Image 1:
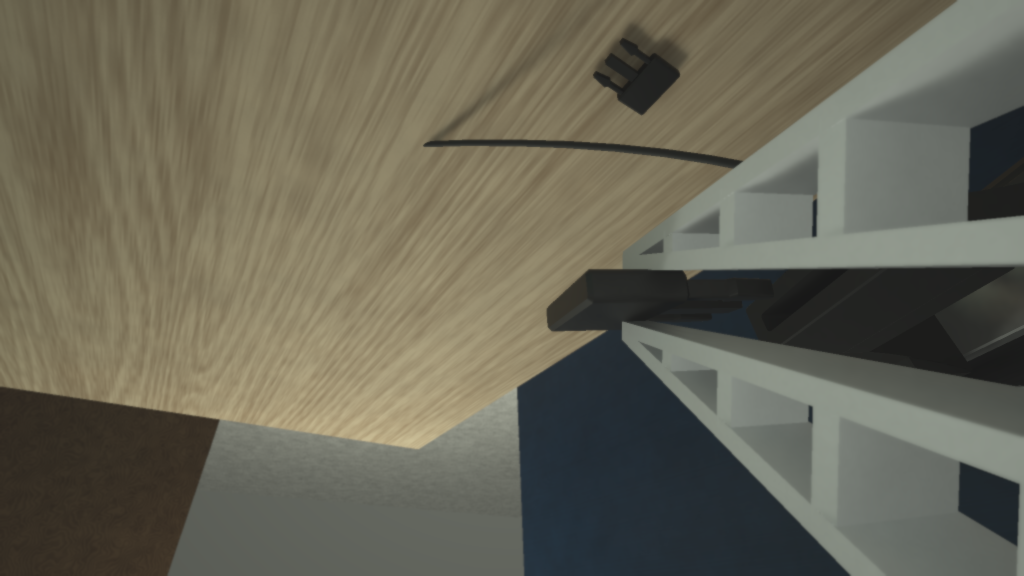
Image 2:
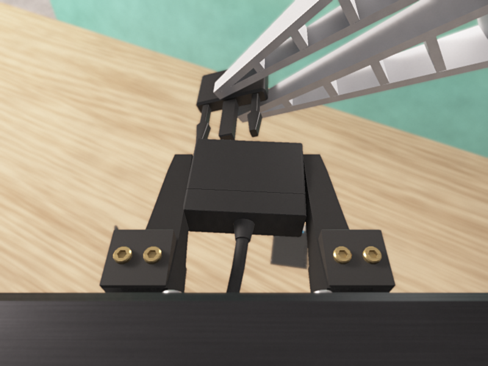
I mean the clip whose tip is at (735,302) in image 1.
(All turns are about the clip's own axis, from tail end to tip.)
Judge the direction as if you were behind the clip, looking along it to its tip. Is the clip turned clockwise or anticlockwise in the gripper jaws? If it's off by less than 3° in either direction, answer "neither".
Anticlockwise
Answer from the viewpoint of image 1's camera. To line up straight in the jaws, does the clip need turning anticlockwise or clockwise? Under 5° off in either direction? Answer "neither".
Clockwise
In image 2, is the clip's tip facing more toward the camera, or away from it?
Toward
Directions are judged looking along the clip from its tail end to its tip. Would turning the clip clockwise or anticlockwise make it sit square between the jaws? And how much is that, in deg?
18° clockwise
